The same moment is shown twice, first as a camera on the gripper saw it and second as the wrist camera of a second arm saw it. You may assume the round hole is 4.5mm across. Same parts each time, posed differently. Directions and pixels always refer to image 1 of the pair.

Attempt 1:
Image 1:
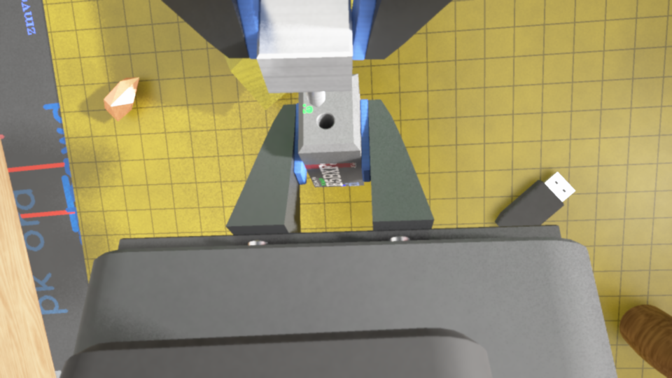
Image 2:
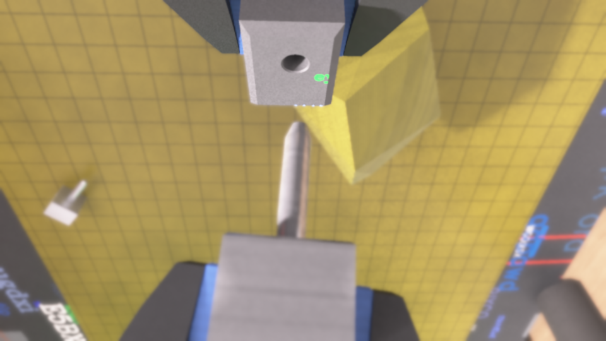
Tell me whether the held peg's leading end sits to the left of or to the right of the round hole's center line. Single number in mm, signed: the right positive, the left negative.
-0.9

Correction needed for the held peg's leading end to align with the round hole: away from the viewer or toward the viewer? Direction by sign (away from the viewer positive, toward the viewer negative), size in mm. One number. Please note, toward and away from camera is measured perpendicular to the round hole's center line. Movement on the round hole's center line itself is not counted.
+0.5

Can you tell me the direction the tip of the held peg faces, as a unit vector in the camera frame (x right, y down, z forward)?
[0.03, 0.26, 0.96]

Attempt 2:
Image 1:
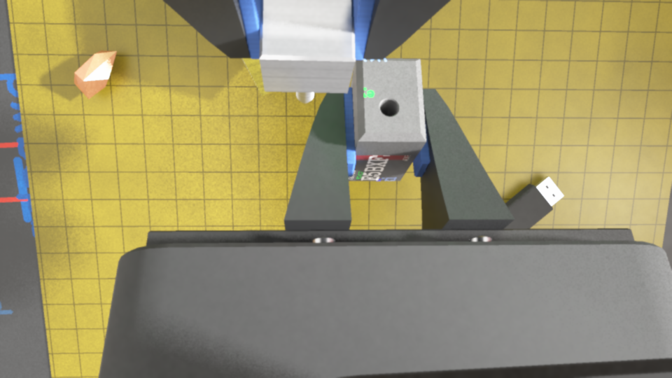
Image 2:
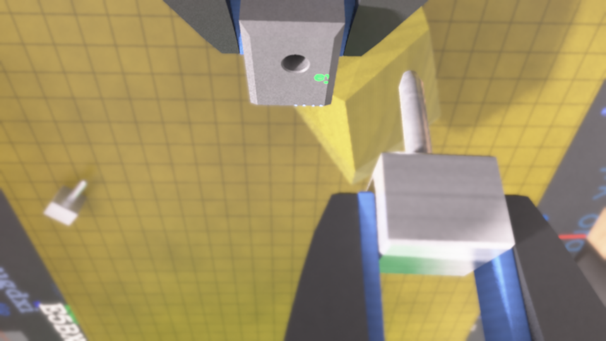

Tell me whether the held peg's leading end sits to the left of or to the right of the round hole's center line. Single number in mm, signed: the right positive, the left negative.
-20.5

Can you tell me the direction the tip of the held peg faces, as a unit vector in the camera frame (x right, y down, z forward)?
[-0.08, 0.23, 0.97]

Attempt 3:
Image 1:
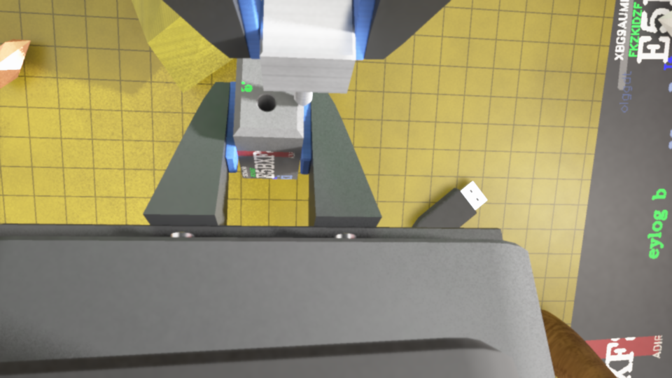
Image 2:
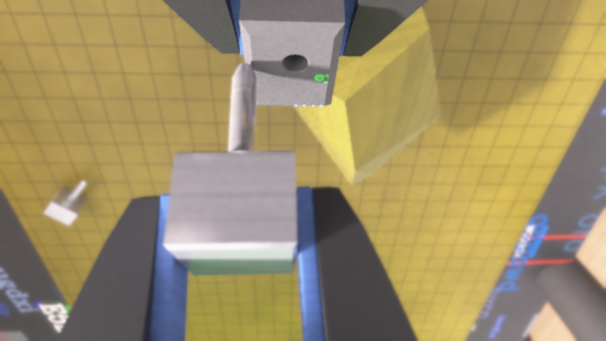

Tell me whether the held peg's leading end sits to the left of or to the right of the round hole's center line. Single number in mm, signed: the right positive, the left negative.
+8.6

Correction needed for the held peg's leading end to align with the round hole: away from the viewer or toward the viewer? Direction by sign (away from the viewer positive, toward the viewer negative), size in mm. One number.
-0.5

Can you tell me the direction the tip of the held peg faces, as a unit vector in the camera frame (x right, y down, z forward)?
[-0.09, 0.26, 0.96]

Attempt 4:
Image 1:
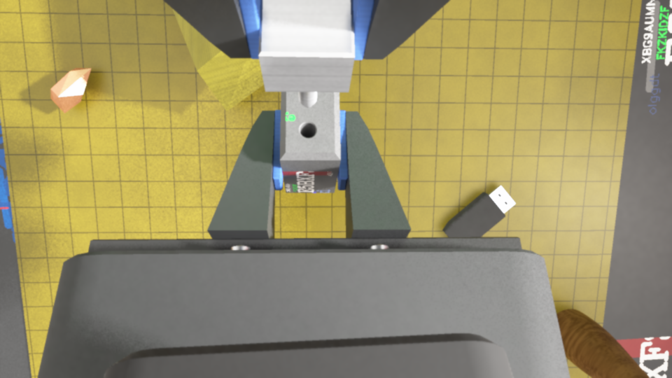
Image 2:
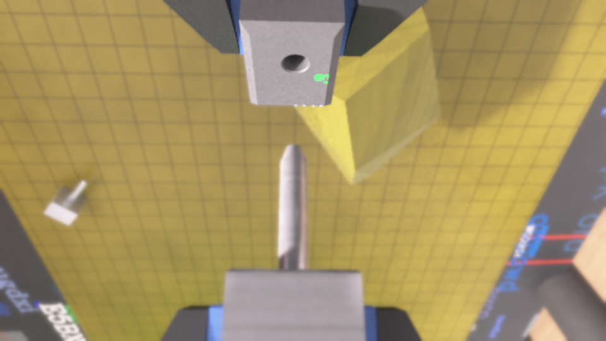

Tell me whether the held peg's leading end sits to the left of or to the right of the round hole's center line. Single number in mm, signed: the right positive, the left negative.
0.0

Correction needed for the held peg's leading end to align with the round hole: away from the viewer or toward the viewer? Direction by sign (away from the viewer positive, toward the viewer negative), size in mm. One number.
0.0

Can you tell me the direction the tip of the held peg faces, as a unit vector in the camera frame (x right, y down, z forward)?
[-0.05, 0.27, 0.96]
